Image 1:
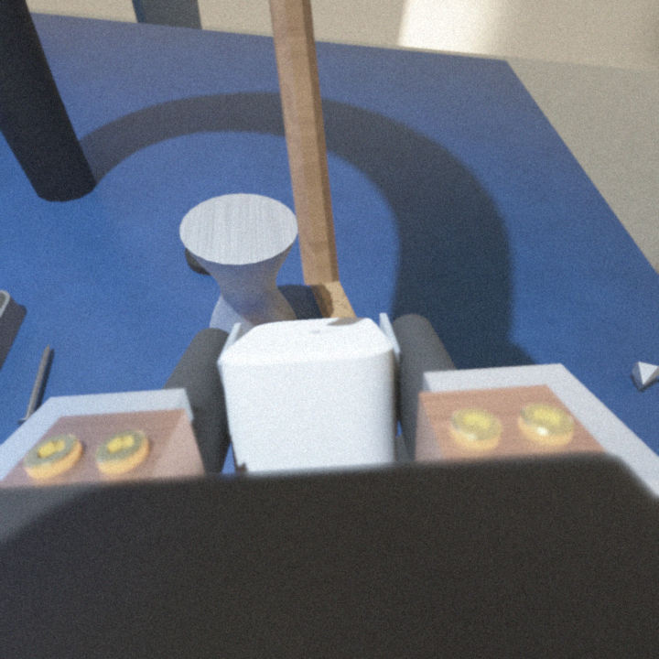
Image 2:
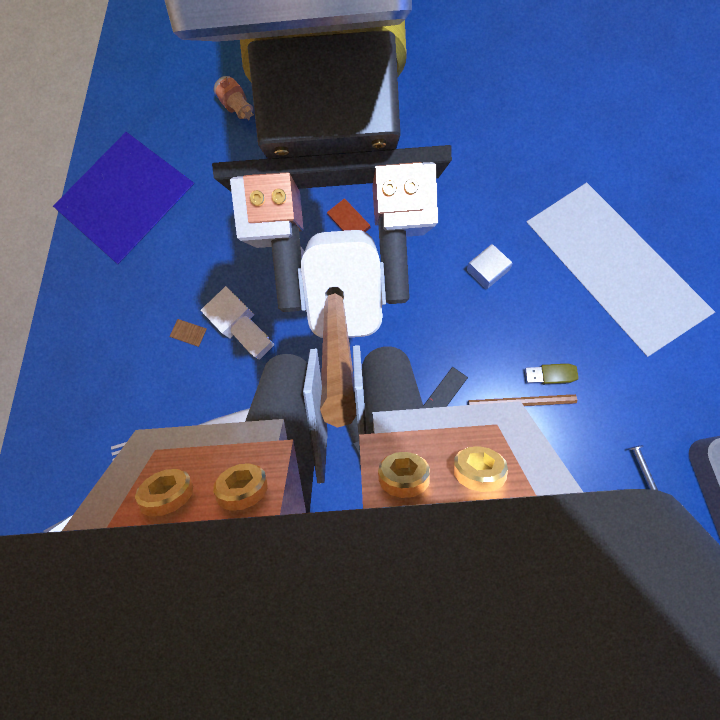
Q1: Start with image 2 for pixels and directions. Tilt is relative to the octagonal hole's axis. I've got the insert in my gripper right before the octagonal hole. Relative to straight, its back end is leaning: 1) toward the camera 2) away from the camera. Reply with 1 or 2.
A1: 1

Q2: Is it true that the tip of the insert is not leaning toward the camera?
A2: Yes

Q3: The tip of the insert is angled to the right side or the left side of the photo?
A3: It is angled to the left side.

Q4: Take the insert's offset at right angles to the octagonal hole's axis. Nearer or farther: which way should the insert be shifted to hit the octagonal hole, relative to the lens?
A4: Farther

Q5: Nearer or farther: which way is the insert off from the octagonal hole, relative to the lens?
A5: Nearer
